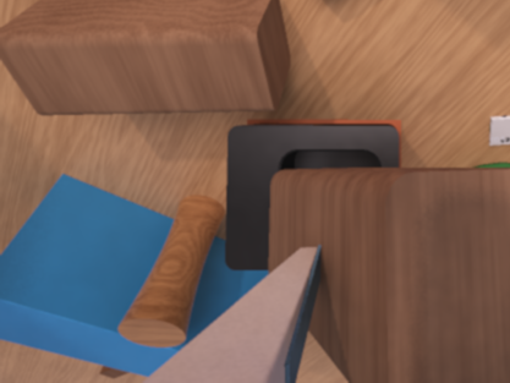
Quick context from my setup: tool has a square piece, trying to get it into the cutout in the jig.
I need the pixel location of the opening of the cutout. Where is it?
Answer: [329, 201]

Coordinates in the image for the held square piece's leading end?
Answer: [325, 223]

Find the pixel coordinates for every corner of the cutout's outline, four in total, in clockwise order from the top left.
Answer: [280, 151], [379, 151], [379, 252], [279, 252]

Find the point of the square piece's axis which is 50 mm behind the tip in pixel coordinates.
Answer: [381, 245]

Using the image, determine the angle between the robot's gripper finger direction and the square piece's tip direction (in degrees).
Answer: 32°

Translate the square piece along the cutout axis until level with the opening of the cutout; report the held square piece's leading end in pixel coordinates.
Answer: [337, 201]

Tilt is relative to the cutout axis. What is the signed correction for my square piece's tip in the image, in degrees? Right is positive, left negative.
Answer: 24°

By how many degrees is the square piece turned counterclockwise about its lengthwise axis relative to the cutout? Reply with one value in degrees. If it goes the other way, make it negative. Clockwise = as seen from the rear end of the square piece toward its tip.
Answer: 0

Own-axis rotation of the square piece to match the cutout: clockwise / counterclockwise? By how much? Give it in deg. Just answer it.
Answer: 0°

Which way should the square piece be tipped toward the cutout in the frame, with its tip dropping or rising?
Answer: rising

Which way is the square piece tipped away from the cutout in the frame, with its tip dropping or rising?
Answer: dropping
